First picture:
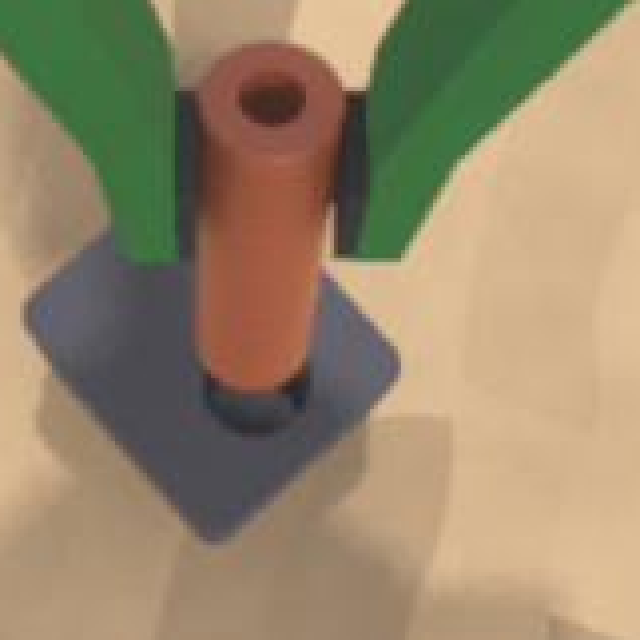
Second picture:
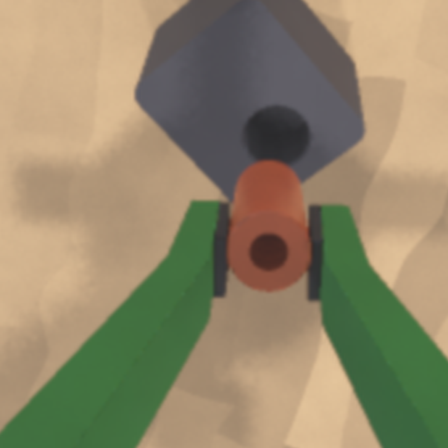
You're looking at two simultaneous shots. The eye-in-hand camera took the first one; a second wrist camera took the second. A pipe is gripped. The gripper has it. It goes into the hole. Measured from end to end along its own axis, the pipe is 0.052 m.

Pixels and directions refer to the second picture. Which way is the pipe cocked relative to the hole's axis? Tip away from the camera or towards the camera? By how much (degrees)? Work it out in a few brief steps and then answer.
If it were straight, the pipe would be seen about 28° from end-on
It's seen about 11° from end-on
Its tail end leans 28 - 11 = 17° towards the camera, so its tip points away from the camera
=> away, 17°
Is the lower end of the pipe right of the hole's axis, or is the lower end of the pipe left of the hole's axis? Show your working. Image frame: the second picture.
Tip at [268, 193], hole at [276, 137]
Gap along the axis ≈ 31.2 mm
Pushed straight in, it lands at [270, 134]
Its miss has a component of 5.8 px left
Scale that way ≈ 4.01 px/mm
Offset = 5.8 / 4.01 = 1.4 mm
=> left
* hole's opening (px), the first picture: [255, 380]
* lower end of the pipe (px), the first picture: [252, 338]
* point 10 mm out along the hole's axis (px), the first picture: [257, 370]
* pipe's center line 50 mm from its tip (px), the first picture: [271, 110]
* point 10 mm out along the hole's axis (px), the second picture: [275, 154]
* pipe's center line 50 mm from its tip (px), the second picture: [268, 249]
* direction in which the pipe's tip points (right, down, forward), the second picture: [0.02, -0.24, 0.97]
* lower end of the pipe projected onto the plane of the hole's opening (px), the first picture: [245, 375]
